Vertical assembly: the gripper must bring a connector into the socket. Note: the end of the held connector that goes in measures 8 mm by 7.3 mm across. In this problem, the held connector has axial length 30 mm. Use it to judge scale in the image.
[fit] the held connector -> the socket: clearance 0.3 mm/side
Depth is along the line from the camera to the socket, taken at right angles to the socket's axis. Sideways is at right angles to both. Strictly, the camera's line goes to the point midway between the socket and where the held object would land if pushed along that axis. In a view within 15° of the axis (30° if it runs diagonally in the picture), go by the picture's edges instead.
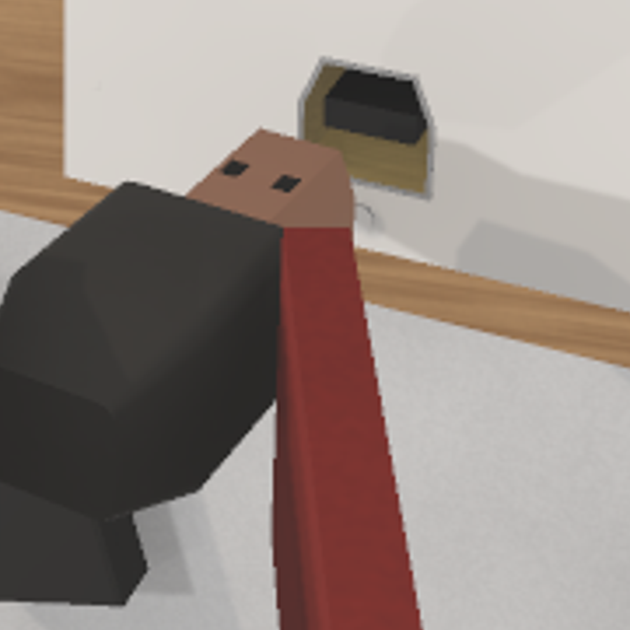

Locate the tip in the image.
(298, 188)
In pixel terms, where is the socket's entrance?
(365, 126)
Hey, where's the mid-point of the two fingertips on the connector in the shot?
(135, 373)
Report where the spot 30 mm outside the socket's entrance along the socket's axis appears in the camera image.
(186, 371)
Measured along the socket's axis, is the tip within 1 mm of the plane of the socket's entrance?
No
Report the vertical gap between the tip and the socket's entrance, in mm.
6.7
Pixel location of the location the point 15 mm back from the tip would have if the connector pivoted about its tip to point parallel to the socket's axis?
(208, 309)
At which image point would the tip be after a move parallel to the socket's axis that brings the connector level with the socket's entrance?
(333, 142)
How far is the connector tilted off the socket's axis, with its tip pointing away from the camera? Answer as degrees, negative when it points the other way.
-3
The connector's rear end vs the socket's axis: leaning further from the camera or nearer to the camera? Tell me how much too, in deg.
3 degrees further
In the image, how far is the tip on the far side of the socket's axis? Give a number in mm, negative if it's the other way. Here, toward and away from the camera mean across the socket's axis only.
+2.5
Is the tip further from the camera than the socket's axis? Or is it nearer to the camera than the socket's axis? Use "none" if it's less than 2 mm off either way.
Further
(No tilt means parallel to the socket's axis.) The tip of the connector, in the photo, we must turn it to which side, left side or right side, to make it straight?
left
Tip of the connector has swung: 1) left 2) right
2
